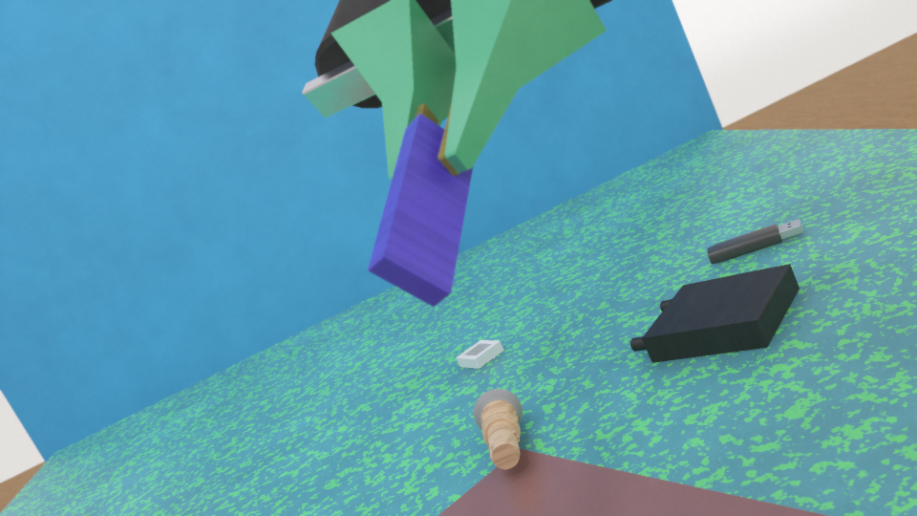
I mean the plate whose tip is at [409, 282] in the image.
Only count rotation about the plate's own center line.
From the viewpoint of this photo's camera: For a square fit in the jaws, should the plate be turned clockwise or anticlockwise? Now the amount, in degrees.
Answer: Clockwise, 20 degrees
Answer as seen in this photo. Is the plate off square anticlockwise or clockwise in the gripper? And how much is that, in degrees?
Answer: Anticlockwise, 20 degrees
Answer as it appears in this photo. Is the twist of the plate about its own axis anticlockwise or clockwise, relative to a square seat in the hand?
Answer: Anticlockwise
